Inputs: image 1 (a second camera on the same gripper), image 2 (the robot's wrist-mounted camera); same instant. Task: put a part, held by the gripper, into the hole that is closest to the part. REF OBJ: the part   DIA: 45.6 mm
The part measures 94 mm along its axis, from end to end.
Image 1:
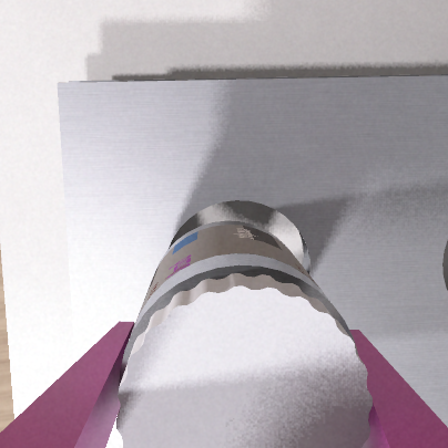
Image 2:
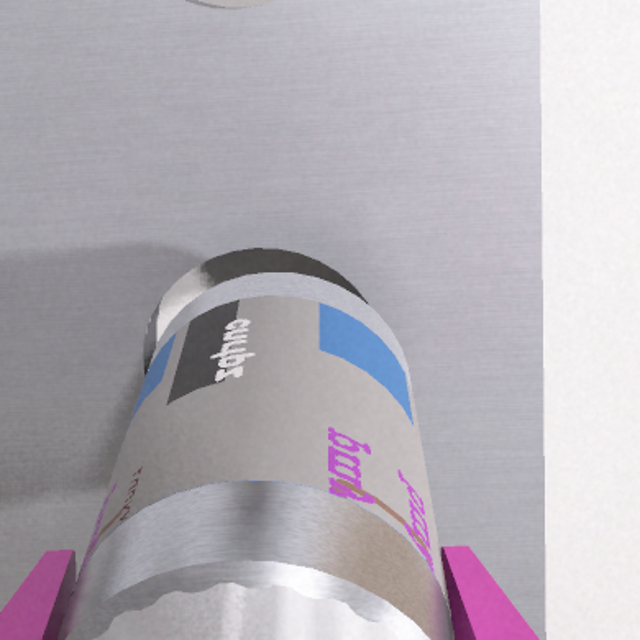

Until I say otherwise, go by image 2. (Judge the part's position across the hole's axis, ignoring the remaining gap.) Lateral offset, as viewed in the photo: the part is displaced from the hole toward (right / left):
Right

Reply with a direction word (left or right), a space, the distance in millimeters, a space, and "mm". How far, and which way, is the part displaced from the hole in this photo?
right 3 mm

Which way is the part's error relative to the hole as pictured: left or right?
Right

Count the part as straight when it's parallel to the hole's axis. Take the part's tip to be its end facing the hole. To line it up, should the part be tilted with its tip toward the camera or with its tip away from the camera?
Tilt it 6° with its tip away from the camera.

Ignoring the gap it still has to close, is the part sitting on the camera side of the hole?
Yes

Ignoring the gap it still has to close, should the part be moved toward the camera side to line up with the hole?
No
